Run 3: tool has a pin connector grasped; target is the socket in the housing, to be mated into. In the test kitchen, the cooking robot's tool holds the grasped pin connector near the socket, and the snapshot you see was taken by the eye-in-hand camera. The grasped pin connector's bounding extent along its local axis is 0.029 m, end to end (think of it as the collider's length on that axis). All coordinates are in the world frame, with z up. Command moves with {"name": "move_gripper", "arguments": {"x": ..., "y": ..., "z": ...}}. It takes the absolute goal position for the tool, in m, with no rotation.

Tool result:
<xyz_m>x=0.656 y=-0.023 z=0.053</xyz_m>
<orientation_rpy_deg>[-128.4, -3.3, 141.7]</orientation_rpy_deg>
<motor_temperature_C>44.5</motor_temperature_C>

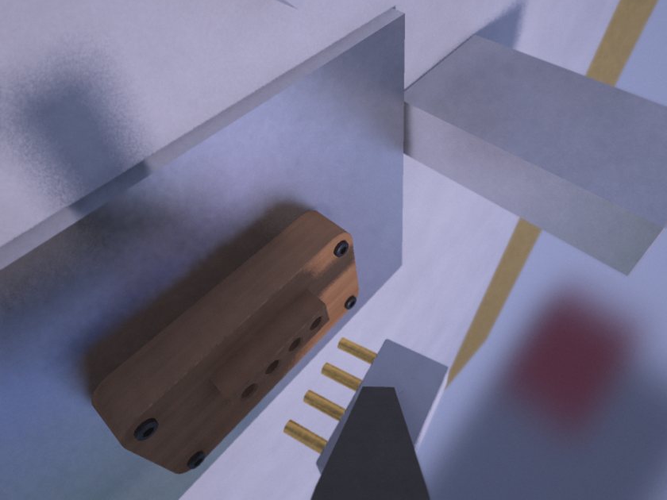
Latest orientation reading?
[-128.4, -3.3, 141.7]

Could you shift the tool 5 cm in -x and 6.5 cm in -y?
{"name": "move_gripper", "arguments": {"x": 0.606, "y": -0.088, "z": 0.053}}
